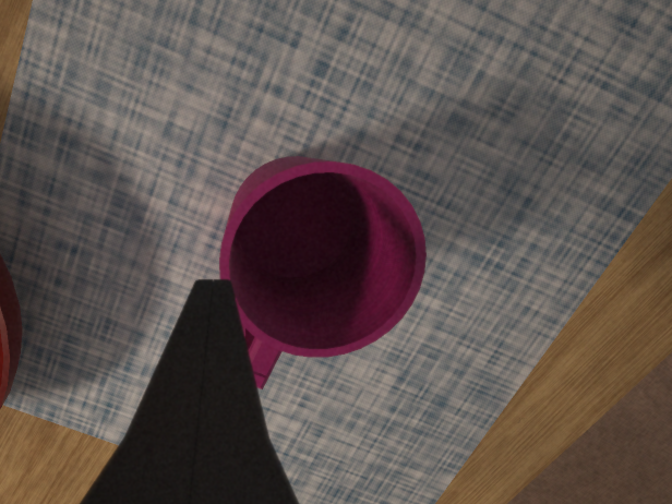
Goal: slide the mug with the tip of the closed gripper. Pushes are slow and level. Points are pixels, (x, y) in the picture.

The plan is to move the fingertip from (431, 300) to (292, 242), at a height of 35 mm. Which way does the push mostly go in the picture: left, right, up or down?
left

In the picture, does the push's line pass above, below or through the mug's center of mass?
Through it

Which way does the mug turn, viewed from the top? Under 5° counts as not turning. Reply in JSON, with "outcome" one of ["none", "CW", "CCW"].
{"outcome": "none"}
